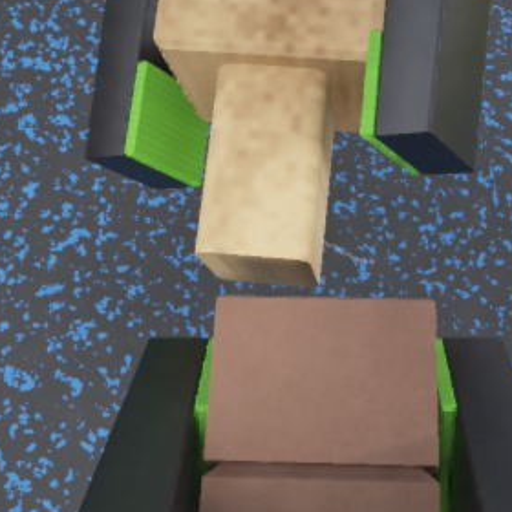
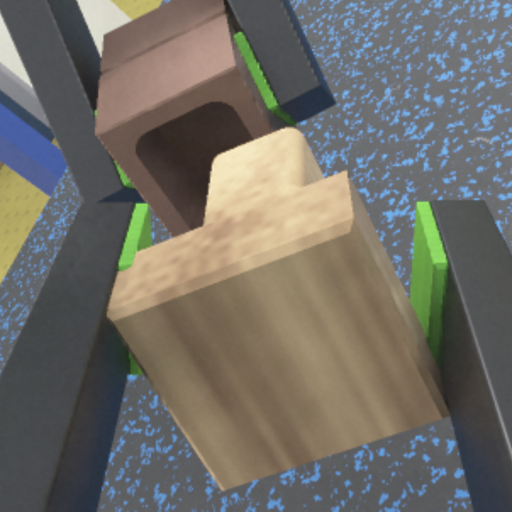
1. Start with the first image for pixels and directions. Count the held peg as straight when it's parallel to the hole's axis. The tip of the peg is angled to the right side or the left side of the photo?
It is angled to the left side.
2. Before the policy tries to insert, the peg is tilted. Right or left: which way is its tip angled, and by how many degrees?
Left, 3 degrees
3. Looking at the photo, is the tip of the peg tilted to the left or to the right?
To the left.
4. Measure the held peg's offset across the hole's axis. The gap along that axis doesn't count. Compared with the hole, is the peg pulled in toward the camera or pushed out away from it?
Pushed out
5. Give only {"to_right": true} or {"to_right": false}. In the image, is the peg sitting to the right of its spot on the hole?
{"to_right": false}
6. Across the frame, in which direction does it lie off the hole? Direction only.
left
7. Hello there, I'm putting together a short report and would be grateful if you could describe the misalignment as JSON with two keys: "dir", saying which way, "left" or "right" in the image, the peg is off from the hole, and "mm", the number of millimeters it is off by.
{"dir": "left", "mm": 10.2}
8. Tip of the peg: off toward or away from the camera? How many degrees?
Away, 10°
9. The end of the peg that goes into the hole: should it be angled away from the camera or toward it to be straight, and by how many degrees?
Toward the camera, 10°
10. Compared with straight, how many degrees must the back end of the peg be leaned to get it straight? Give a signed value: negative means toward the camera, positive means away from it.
+10°
